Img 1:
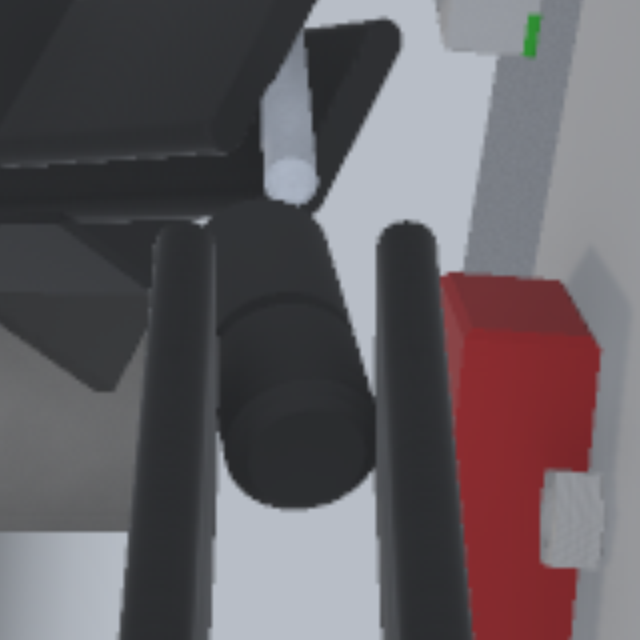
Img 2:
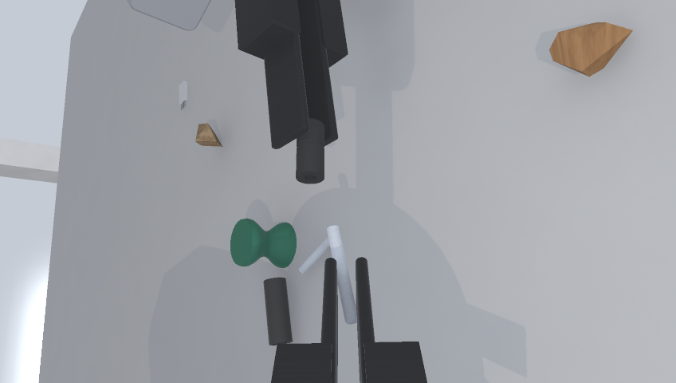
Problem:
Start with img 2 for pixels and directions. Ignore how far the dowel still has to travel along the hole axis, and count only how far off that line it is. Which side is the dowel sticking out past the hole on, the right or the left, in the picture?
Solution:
right
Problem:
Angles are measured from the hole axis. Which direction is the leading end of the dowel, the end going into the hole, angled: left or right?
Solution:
left
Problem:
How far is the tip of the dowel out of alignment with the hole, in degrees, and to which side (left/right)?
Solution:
10 degrees, left
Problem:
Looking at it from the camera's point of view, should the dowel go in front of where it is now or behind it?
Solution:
behind
